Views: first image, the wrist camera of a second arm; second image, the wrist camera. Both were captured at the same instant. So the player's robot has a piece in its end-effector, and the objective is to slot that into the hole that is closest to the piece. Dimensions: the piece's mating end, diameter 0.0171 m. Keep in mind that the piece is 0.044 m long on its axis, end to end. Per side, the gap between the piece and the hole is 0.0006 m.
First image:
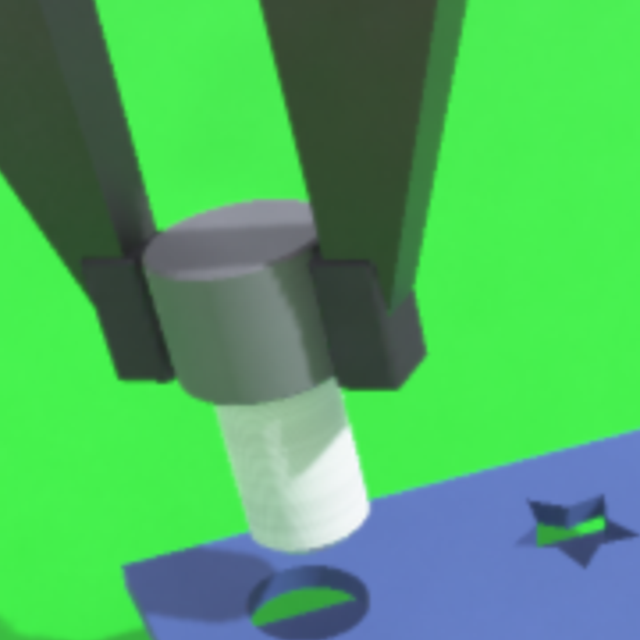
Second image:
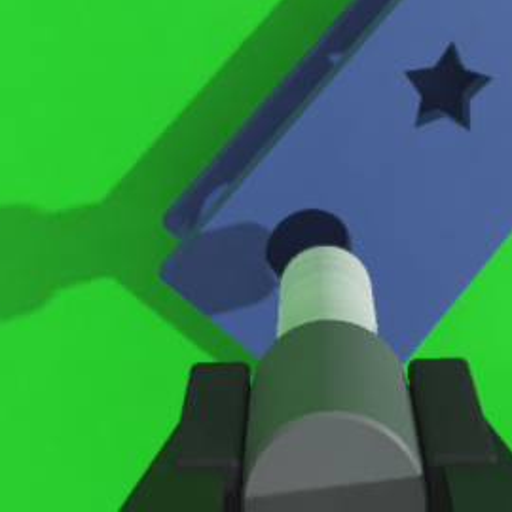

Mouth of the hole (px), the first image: x=308, y=602
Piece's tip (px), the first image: x=312, y=528
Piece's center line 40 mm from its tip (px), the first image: x=243, y=267
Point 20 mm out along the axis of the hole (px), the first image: x=297, y=490
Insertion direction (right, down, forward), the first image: [0.00, 0.76, 0.65]
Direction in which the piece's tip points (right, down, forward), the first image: [0.15, 0.79, 0.59]
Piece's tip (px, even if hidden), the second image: x=325, y=284
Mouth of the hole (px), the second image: x=308, y=252
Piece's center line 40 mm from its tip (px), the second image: x=333, y=476
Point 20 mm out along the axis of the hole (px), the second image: x=327, y=319
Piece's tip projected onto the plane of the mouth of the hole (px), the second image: x=313, y=245
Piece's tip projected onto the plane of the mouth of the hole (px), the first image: x=318, y=598
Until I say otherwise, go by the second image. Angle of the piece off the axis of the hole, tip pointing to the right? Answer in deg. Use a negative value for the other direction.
9
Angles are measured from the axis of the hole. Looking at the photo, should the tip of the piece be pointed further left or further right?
It should be pointed further left.
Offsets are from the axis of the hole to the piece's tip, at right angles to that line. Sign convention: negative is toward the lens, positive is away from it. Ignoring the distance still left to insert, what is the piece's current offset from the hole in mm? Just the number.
-1.1
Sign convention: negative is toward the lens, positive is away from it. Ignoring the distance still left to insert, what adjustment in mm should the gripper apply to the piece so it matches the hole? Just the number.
1.1
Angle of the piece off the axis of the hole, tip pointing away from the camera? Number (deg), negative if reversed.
3
